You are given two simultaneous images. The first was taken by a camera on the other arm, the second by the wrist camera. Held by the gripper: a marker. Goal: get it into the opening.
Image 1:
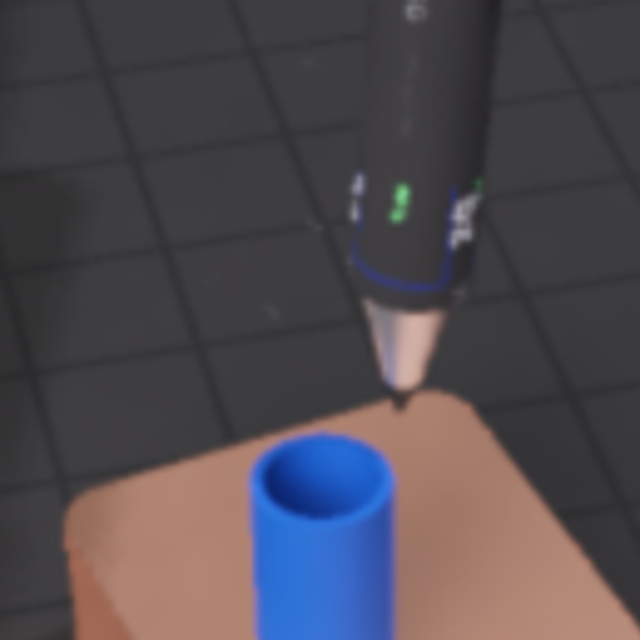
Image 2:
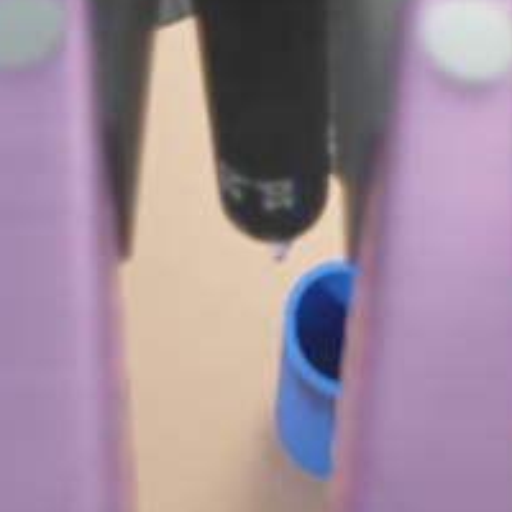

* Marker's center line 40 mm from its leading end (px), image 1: (429, 68)
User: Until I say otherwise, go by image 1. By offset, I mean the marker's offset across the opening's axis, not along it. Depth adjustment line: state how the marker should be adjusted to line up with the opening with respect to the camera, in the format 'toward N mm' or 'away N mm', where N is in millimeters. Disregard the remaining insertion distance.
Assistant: away 3 mm
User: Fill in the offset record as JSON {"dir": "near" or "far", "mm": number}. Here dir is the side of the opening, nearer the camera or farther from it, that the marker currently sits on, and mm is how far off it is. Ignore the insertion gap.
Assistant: {"dir": "near", "mm": 3}
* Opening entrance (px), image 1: (321, 479)
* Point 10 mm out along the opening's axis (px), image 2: (351, 288)
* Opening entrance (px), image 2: (344, 325)
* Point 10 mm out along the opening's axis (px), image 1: (319, 404)
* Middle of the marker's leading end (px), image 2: (279, 257)
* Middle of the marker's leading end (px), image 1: (399, 409)
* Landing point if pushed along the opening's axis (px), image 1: (399, 497)
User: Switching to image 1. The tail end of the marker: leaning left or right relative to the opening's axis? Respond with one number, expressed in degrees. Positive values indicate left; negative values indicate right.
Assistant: -4
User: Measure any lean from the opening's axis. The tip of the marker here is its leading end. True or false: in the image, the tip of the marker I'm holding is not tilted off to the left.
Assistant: False
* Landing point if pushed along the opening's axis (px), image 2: (275, 301)
